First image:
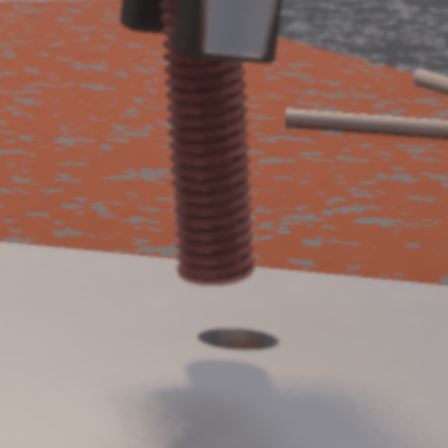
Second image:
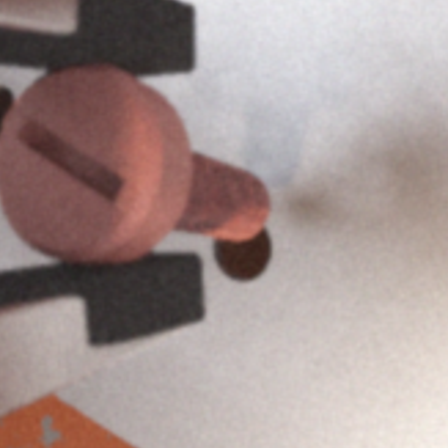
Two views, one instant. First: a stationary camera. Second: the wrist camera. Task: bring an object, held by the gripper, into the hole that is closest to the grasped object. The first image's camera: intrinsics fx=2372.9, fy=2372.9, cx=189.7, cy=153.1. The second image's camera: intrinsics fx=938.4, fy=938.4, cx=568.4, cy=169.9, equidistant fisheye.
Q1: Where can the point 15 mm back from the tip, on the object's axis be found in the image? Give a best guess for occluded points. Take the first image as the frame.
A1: (209, 158)
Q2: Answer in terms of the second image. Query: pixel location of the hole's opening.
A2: (241, 247)
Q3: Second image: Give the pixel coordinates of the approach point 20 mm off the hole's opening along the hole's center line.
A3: (172, 254)
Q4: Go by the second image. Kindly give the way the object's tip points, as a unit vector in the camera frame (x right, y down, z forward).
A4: [0.00, 0.12, 0.99]
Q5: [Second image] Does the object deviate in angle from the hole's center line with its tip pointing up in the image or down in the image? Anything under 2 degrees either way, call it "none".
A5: down
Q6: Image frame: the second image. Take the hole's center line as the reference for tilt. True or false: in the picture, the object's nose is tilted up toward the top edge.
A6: False
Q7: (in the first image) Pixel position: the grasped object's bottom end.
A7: (216, 273)
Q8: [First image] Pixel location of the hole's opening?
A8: (238, 339)
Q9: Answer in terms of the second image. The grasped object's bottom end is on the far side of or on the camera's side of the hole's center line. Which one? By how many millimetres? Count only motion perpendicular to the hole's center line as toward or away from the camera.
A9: 5.6 mm to the camera's side
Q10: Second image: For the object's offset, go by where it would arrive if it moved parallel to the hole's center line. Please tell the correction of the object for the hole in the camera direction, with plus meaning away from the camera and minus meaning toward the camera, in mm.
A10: +5.6 mm
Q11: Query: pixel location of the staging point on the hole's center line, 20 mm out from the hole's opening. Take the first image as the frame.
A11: (248, 185)
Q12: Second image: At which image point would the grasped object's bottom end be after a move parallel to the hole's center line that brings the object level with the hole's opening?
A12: (271, 204)
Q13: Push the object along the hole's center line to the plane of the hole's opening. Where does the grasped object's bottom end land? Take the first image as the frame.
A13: (211, 353)
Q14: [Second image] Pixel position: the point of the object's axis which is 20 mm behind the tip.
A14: (183, 190)
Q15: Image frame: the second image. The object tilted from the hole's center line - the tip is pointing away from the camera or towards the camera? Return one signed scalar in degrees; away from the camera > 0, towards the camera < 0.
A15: 8
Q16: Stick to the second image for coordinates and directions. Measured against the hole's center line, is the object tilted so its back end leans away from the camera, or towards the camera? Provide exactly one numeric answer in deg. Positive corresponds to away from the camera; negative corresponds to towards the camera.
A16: -8
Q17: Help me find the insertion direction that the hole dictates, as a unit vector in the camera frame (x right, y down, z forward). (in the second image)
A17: [0.14, 0.03, 0.99]
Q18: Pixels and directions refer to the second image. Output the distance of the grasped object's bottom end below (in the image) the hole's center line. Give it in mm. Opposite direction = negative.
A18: -6.2
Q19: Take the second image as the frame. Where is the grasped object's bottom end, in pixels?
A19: (239, 205)
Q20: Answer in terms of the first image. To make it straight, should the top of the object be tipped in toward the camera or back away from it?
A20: It should be tipped 7 degrees back away from the camera.
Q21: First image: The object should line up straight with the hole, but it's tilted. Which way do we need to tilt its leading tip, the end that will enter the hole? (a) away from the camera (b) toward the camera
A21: b
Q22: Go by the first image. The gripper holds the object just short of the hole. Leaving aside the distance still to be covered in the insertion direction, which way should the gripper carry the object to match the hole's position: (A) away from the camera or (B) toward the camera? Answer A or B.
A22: A
